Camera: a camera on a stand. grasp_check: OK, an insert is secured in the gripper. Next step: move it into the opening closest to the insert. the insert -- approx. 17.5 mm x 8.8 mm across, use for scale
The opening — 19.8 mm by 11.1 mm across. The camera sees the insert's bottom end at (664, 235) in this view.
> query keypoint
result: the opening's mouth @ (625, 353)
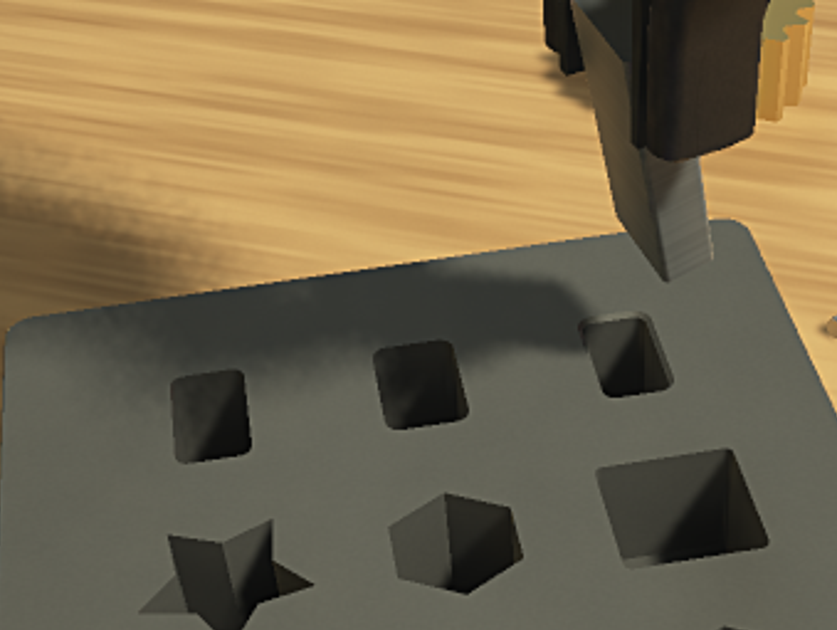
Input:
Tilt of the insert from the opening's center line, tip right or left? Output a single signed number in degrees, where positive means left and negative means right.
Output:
-8

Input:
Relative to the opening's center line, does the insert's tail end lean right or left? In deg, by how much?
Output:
Left, 8°

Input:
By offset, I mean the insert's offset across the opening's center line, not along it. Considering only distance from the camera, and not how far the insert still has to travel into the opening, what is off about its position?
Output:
It is too far from the camera

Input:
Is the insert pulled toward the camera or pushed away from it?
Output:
pushed

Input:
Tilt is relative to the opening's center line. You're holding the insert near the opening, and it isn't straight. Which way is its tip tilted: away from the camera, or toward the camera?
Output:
away

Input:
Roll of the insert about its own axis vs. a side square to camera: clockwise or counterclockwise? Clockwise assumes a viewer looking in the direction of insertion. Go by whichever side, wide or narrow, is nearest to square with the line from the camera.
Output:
Counterclockwise

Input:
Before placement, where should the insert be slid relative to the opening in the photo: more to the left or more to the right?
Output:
It should be slid more to the left.

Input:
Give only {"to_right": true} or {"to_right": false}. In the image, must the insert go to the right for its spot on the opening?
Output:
{"to_right": false}

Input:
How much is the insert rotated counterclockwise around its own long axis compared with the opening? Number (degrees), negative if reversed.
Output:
14

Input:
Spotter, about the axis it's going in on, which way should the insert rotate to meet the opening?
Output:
Clockwise

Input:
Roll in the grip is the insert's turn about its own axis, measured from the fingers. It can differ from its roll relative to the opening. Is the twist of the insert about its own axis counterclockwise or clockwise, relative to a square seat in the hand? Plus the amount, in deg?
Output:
Clockwise, 2°
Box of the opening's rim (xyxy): [580, 312, 672, 396]
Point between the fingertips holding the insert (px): (644, 95)
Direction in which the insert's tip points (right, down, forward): [0.20, 0.48, 0.86]
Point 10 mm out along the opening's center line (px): (625, 304)
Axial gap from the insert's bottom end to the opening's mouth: 22.5 mm
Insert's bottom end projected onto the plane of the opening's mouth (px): (660, 348)
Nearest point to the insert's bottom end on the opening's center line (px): (626, 240)
